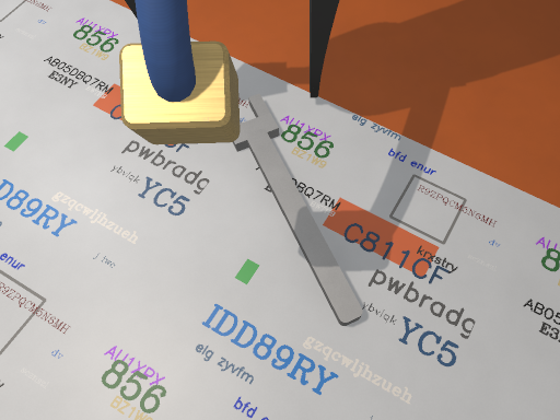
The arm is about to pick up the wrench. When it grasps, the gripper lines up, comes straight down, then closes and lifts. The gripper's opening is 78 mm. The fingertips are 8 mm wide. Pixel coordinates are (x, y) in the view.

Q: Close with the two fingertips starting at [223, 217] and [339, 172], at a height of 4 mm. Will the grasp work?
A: Yes.
